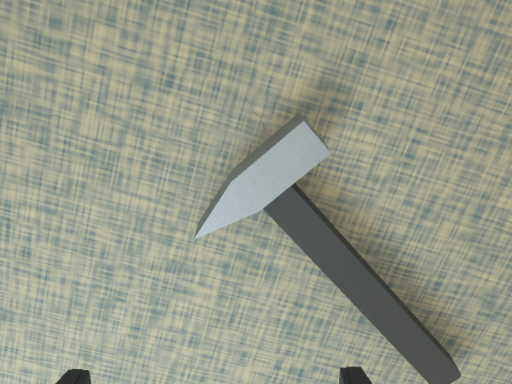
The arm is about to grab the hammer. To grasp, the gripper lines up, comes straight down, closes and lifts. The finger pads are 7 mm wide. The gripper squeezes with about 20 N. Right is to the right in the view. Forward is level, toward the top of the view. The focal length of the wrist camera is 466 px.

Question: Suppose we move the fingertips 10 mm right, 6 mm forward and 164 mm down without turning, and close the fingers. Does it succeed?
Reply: No

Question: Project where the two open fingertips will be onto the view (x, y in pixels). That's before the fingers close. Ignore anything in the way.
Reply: (200, 161) and (307, 160)

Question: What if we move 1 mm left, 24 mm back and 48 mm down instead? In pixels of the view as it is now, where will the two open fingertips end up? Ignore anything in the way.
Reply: (139, 334) and (308, 333)

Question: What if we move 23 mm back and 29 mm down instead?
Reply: (129, 371) and (318, 369)

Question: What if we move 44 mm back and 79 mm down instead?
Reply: (162, 327) and (301, 326)
